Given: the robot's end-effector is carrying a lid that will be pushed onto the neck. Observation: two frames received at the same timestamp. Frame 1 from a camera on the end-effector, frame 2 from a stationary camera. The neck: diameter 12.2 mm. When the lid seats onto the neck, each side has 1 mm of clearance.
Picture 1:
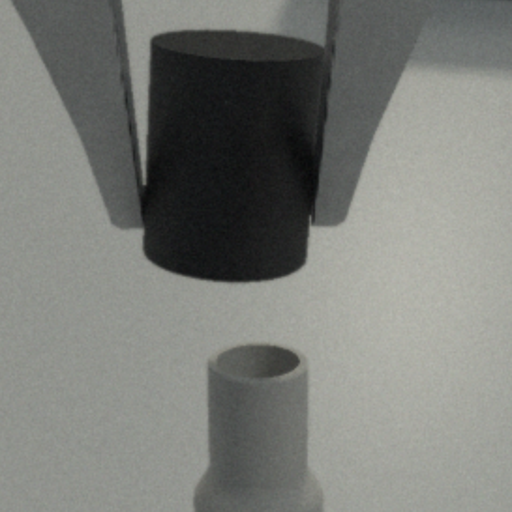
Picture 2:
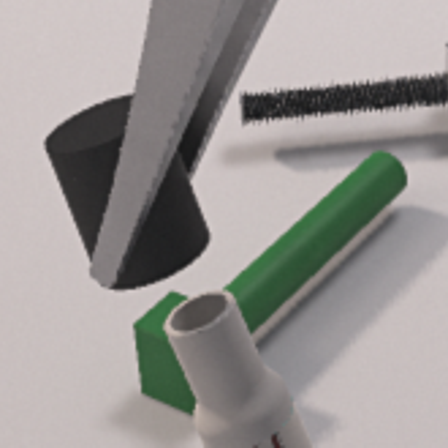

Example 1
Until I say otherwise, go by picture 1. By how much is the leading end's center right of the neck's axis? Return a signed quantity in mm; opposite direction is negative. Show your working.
Leading end at x=224, y=255, neck at x=257, y=360
Gap along the axis ≈ 13.2 mm
Pushed straight on, it lands at x=226, y=359
Its miss has a component of 31.5 px left
Scale that way ≈ 8.38 px/mm
Offset = 31.5 / 8.38 = 3.8 mm
Final answer: -3.8

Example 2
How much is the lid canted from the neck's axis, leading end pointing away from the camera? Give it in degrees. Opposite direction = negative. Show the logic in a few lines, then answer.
Leading end at x=224, y=255
20 mm back along its center line: x=235, y=83
If it were straight, that would be at x=222, y=82
The difference has a component of 0.0 px away from the camera
At about 1.8 px/mm, that's 0.0 / 1.8 = 0.0 mm
Its back end leans asin(0.0 / 20) = 0° that way
Final answer: 0

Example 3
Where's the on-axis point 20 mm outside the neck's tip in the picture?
x=257, y=199

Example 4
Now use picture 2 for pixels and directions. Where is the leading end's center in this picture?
x=155, y=258

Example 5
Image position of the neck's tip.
x=198, y=312

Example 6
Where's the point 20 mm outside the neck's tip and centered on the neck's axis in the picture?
x=152, y=208

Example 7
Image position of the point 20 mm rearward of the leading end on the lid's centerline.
x=111, y=146

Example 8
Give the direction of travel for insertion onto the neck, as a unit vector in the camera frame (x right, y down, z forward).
[0.34, 0.89, 0.29]

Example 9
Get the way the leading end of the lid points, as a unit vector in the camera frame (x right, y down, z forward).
[0.32, 0.92, 0.22]

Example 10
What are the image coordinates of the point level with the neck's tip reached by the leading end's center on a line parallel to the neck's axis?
x=186, y=327

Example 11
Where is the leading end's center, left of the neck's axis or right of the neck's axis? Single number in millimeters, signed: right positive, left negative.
-2.8

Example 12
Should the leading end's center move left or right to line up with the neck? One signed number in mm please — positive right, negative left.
2.8

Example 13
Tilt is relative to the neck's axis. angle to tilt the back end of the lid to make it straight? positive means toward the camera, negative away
+3°

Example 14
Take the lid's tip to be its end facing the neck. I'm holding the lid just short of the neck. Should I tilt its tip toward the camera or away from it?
Away from the camera.
